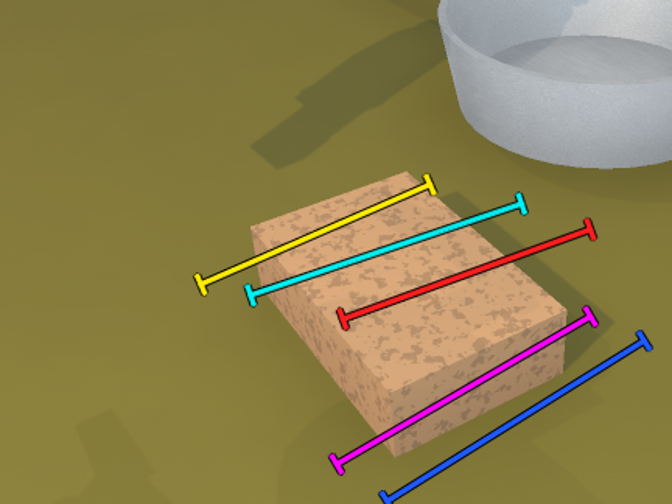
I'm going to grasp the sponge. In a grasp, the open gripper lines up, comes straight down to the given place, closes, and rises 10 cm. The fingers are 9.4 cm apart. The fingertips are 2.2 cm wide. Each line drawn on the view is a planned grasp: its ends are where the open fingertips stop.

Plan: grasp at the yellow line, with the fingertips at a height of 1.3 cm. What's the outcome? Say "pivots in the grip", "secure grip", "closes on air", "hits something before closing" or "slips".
secure grip
